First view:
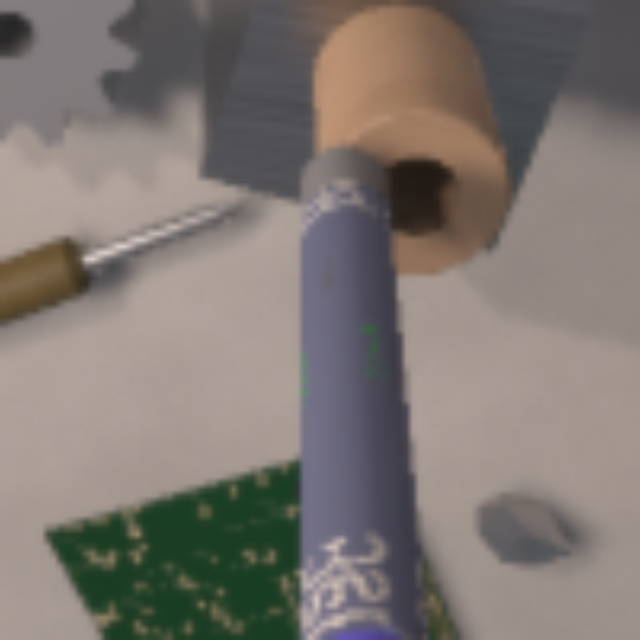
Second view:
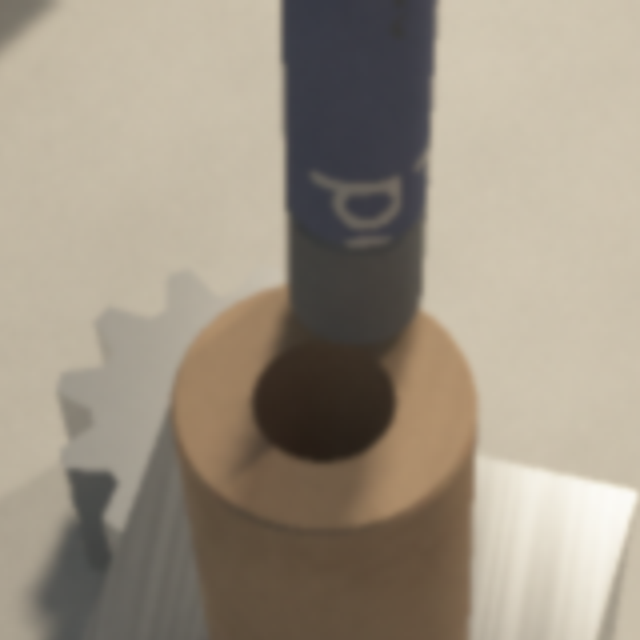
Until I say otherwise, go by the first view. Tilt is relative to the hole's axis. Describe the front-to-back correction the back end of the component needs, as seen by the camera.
Leaning away from the camera
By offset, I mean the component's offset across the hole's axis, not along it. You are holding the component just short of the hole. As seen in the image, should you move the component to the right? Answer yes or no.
Yes
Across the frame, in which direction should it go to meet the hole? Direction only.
right
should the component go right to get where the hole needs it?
yes
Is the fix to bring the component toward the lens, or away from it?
Away from the lens, 4 mm.
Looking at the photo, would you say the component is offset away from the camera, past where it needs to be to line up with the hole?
No
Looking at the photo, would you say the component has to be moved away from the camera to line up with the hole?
Yes
